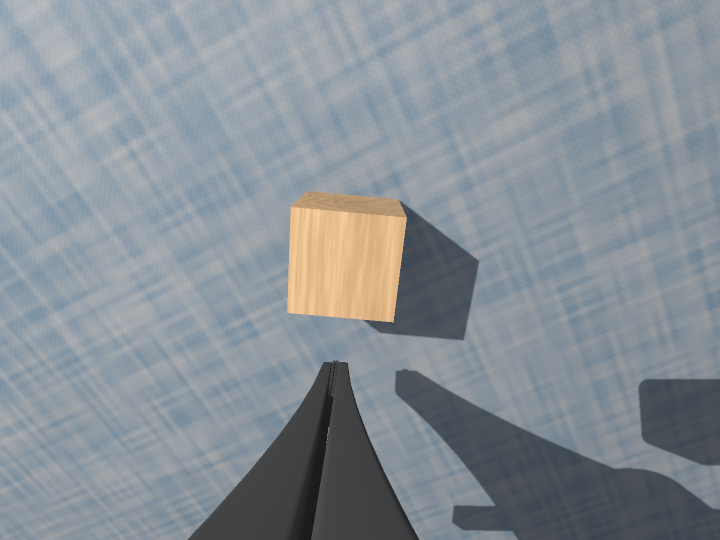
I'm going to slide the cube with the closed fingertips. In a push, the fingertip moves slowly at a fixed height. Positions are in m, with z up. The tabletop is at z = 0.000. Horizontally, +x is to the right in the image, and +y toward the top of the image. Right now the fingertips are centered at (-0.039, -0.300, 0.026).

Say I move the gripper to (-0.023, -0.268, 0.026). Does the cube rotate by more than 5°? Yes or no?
Yes
